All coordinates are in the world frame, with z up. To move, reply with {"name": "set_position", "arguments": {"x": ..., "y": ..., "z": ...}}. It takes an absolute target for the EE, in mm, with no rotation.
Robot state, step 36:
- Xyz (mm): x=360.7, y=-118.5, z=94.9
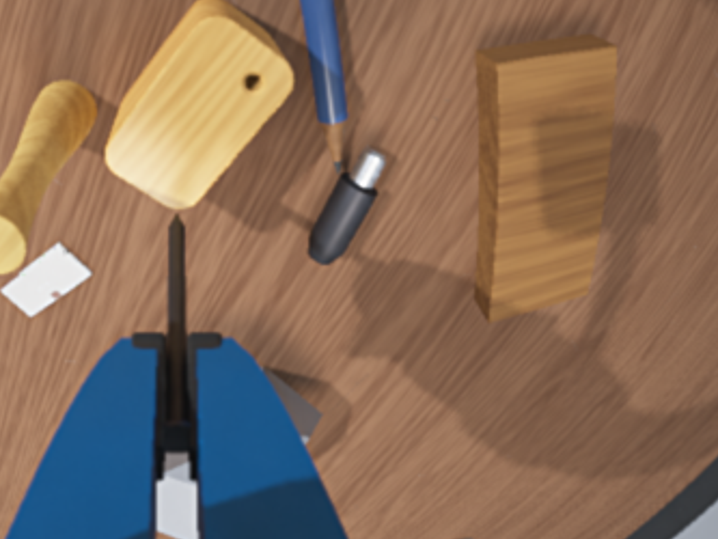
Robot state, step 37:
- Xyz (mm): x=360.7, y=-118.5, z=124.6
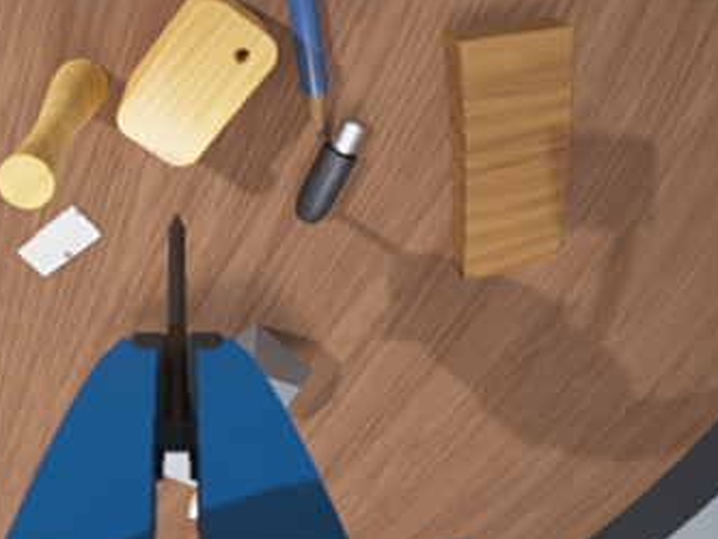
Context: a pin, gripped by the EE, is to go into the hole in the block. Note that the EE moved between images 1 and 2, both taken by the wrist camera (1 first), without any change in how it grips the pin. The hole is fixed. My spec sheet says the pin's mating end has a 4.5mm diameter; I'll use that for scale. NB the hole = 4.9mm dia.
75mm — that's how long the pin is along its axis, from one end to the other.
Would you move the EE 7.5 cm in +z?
{"name": "set_position", "arguments": {"x": 360.7, "y": -118.5, "z": 199.6}}
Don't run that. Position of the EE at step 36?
x=360.7, y=-118.5, z=94.9
